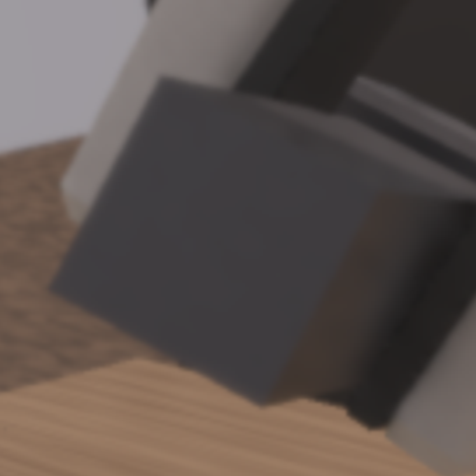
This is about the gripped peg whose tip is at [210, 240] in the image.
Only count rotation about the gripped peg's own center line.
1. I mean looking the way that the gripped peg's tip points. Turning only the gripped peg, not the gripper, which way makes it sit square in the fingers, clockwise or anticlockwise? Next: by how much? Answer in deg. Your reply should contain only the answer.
6 deg anticlockwise
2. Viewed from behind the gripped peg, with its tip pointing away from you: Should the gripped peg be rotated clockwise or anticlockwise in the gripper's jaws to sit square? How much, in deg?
6 deg anticlockwise
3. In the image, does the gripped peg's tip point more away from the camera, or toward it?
toward
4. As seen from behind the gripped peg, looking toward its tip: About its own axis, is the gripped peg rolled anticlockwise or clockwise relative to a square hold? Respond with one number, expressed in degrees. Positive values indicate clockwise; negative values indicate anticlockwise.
6
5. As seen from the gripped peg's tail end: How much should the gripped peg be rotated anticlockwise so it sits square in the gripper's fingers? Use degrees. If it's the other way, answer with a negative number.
6
